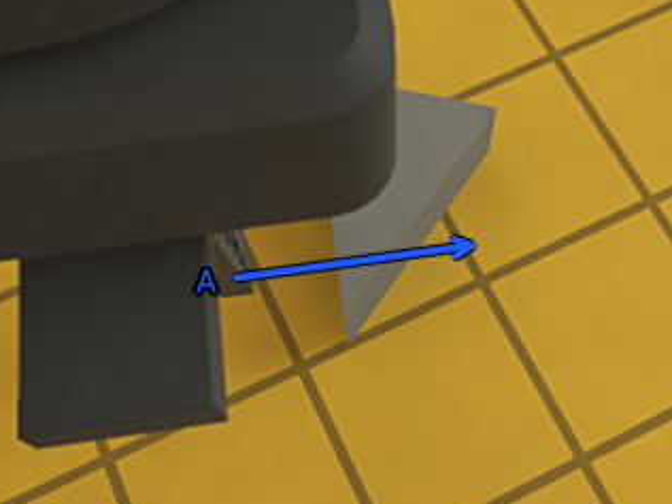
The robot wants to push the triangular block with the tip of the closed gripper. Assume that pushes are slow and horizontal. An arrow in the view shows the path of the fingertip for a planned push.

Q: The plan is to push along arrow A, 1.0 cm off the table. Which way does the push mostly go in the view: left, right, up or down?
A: right

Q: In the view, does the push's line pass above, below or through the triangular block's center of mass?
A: Below it

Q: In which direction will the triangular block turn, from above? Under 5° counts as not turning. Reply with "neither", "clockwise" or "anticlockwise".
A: anticlockwise
